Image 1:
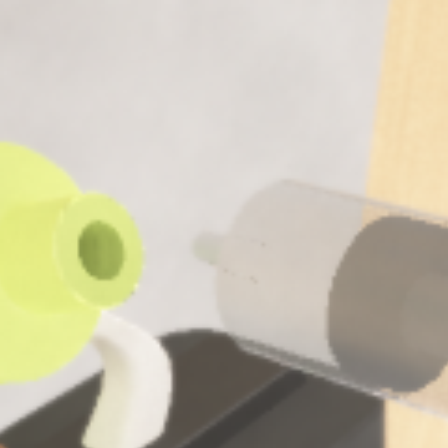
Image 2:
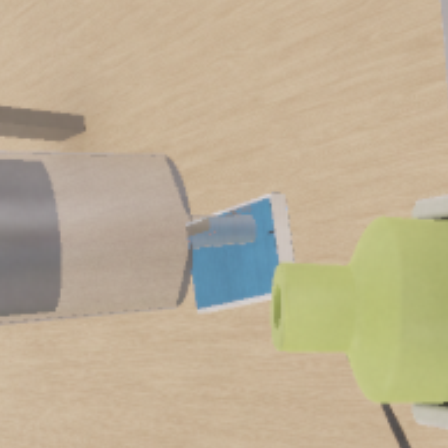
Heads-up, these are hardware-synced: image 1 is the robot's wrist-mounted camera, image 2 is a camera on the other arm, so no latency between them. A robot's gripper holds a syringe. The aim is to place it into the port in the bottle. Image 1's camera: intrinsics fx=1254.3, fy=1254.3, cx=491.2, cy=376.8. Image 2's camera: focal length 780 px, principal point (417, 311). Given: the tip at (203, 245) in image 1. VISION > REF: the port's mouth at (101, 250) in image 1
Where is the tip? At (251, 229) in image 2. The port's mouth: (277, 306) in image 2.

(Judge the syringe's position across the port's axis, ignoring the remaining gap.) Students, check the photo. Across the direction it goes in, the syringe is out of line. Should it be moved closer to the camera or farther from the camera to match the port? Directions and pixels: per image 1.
Closer
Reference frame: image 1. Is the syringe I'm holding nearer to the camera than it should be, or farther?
It's farther than it should be.
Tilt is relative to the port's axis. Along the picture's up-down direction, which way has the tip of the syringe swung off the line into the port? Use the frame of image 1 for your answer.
Upward
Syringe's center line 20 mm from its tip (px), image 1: (327, 282)
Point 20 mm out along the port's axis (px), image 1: (229, 234)
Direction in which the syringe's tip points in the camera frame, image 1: [-0.83, -0.26, 0.49]
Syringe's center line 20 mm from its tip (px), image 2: (110, 234)
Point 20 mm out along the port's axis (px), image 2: (139, 302)
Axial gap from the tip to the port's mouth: 5 mm
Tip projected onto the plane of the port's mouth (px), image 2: (283, 231)
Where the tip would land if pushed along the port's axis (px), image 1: (175, 249)
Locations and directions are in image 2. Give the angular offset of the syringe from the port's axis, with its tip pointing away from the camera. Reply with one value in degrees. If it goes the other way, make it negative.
16.4
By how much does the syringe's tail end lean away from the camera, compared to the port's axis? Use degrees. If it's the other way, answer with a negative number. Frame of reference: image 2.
-16.4
